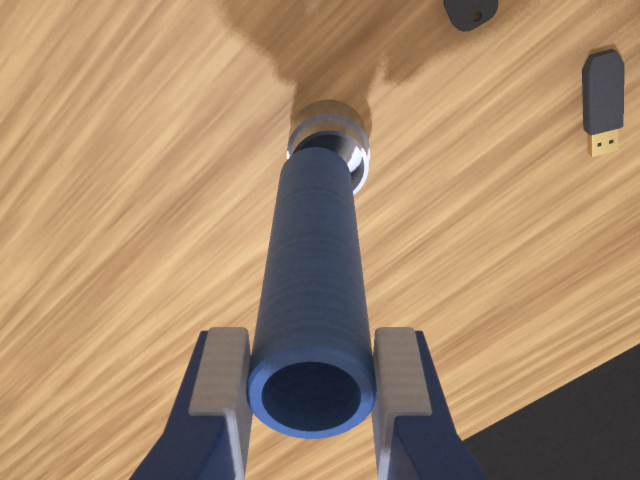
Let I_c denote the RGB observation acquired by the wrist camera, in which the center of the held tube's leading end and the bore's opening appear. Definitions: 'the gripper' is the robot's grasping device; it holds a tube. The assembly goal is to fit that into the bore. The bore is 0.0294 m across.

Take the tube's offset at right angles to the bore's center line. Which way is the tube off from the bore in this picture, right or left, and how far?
Left, 5.6 mm
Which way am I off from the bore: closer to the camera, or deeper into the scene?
Deeper into the scene.
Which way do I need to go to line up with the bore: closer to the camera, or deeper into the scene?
Closer to the camera.
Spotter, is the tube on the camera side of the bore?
No
